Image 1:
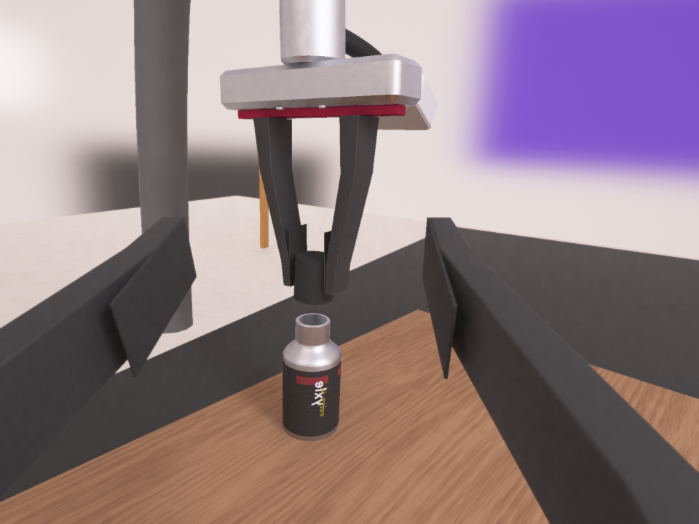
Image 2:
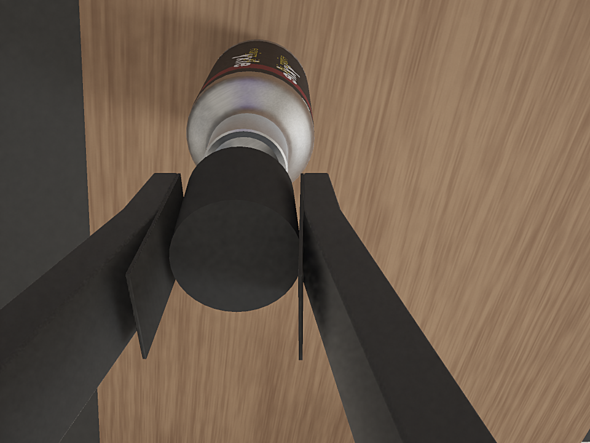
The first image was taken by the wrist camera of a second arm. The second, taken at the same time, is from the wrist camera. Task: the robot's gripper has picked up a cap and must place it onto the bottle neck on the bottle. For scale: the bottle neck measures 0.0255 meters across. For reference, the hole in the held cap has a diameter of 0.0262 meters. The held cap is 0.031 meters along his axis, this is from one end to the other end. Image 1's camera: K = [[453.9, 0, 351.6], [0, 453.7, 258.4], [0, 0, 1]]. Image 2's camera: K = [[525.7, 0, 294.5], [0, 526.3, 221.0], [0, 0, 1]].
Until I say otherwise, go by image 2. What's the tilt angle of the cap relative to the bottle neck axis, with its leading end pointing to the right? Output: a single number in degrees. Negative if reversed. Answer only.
-3

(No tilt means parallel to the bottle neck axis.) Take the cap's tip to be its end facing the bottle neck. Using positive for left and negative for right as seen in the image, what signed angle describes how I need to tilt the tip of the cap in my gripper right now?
-3°

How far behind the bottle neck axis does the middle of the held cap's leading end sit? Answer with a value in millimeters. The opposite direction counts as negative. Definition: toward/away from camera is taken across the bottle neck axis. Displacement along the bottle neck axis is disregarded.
0
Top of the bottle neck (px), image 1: x=312, y=319
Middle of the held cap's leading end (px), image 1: x=313, y=297
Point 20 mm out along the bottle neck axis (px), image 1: x=313, y=294
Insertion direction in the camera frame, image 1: [-0.04, 0.96, 0.26]
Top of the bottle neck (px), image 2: x=245, y=170
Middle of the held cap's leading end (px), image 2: x=240, y=196
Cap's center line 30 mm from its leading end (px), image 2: x=236, y=256
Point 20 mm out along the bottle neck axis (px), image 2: x=239, y=200
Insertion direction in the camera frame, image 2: [-0.01, -0.49, 0.87]
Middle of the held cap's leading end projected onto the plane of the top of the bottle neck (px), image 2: x=245, y=170
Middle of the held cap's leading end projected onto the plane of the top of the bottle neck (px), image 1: x=312, y=319
